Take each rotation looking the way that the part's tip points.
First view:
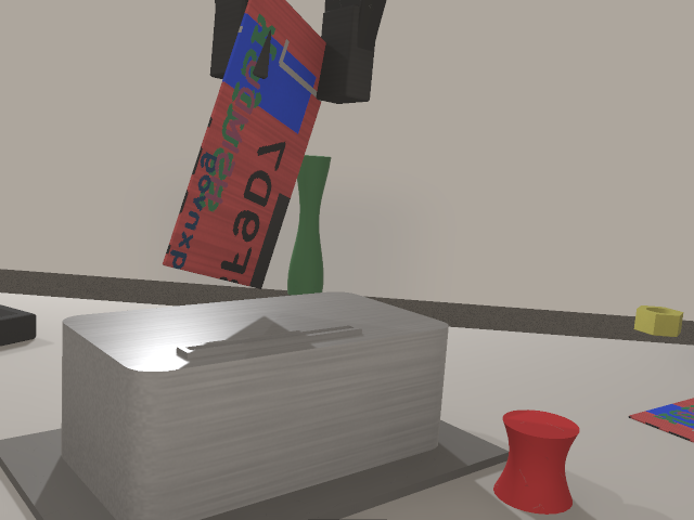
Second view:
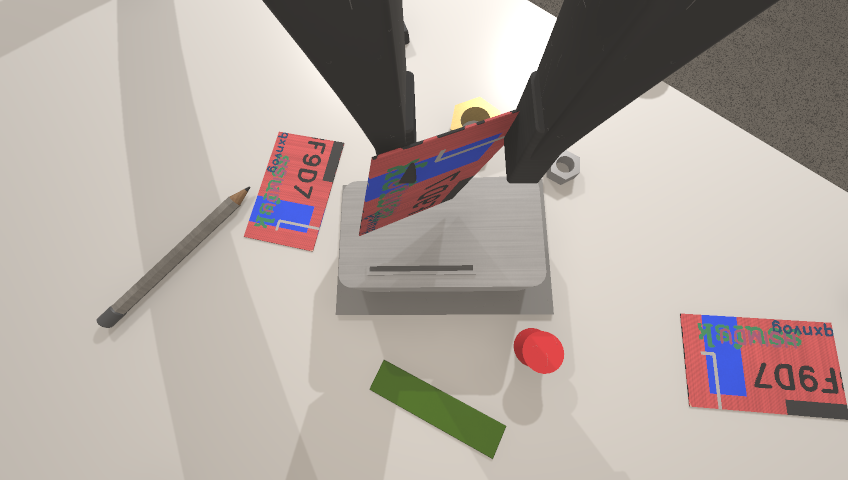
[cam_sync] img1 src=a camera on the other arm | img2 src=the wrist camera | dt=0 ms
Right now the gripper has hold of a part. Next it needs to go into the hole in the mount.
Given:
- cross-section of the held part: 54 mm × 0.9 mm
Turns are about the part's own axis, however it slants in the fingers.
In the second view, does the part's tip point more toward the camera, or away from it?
away
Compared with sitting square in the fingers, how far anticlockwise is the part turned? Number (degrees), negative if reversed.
+26
